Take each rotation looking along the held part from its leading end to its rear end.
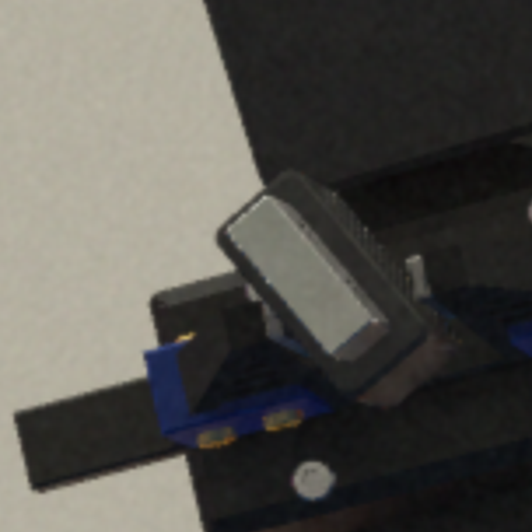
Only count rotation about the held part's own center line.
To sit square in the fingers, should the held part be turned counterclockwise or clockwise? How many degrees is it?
26° clockwise
